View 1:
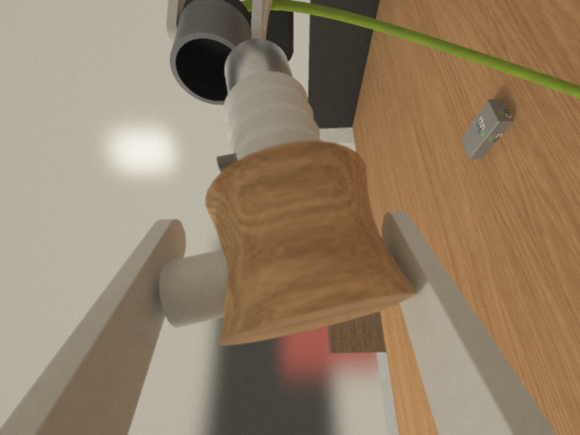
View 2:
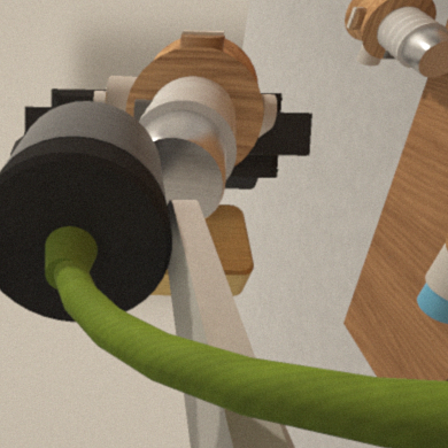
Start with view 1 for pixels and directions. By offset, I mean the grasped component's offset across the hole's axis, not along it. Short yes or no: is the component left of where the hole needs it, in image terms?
No

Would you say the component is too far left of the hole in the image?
No

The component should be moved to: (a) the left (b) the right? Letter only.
a

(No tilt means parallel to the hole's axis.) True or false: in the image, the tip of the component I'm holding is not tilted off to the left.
False

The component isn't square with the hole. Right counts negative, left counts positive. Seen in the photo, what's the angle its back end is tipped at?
-11.0°

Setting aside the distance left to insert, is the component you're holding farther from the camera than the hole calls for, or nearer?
Nearer
